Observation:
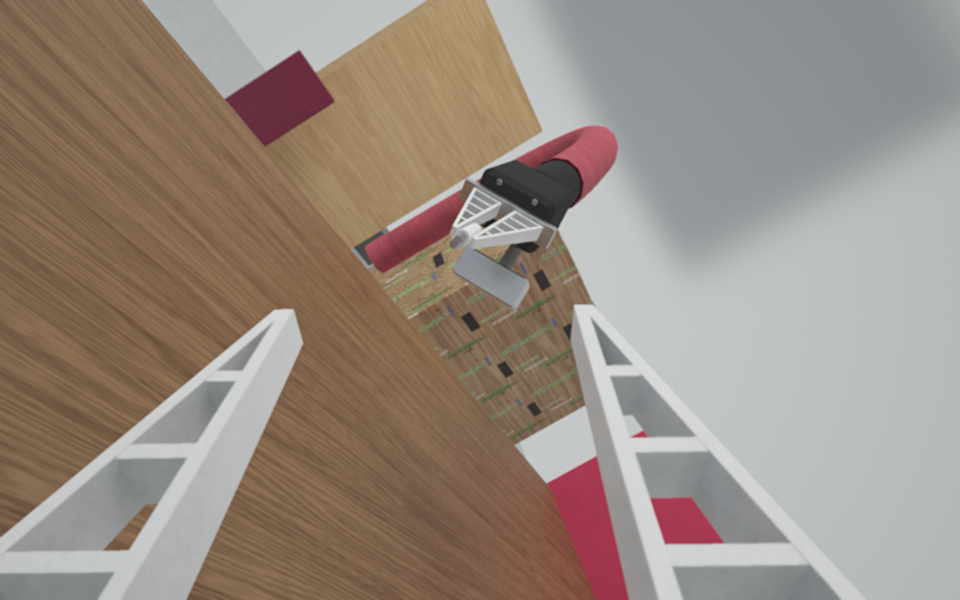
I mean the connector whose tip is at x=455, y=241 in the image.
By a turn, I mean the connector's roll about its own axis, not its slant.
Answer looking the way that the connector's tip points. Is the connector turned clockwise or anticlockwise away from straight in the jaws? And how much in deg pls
anticlockwise, 18 degrees
